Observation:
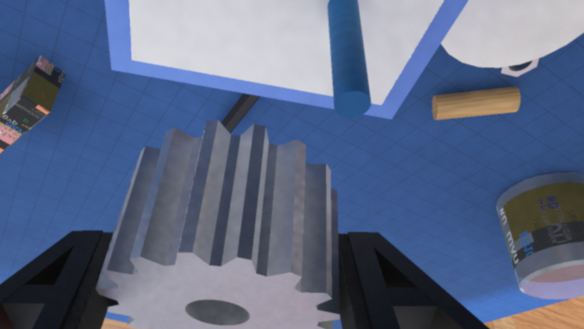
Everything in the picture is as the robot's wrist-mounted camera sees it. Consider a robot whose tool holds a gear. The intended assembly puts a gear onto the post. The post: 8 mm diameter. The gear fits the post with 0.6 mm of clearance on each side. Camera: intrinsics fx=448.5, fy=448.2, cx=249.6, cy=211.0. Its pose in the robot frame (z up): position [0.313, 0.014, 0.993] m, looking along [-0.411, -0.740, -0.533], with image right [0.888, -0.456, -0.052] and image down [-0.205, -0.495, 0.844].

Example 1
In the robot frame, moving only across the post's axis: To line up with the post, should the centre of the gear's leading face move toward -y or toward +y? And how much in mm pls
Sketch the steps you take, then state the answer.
Move to the right ≈ 22.3 mm, along [0.93, -0.36, 0.00]
Move away from the viewer ≈ 11.3 mm, along [-0.36, -0.93, 0.00]
y: 22.3 × -0.36 + 11.3 × -0.93 = -18.5 mm
So: 18.5 mm -y

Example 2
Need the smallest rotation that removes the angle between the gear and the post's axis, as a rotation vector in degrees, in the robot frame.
[4, 1, 0]

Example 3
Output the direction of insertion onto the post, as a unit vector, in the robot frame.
[0.00, 0.00, -1.00]

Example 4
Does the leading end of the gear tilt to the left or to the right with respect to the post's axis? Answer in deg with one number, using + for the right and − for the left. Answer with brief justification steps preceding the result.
Leading end at (234, 195)
20 mm back along its center line: (218, 307)
If it were straight, that would be at (224, 310)
The difference has a component of 5.4 px to the left
At about 6.97 px/mm, that's 5.4 / 6.97 = 0.8 mm
Its rear end leans asin(0.8 / 20) = 2° that way, so its leading end points to the right
So: 2

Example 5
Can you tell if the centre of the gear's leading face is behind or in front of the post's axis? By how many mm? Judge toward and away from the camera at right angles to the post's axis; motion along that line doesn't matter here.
11.3 mm in front

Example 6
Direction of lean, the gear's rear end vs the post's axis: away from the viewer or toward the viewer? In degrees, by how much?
3° toward

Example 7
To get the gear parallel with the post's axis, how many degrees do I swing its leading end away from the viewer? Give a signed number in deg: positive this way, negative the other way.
-3

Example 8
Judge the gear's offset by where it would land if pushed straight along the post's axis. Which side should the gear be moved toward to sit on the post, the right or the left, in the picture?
right

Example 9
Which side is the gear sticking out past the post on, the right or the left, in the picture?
left

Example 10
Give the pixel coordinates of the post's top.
(352, 104)

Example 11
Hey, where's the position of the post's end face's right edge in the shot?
(371, 104)

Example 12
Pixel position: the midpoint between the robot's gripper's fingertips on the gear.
(225, 248)

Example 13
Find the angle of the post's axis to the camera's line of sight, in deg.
45

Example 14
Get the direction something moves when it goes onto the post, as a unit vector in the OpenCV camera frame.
[0.05, -0.84, 0.53]

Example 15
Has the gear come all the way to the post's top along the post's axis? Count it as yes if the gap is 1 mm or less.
no

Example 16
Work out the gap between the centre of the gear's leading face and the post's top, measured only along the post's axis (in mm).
31.2

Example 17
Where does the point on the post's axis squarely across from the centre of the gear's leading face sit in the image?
(364, 228)

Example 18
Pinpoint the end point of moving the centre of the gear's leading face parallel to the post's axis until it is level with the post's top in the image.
(245, 68)
